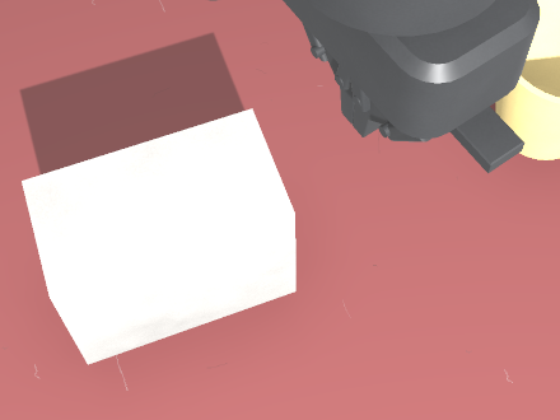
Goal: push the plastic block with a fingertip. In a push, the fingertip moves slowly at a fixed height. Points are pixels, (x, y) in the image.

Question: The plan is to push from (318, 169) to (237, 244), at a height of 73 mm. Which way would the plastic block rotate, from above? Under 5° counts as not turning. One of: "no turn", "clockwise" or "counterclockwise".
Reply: clockwise
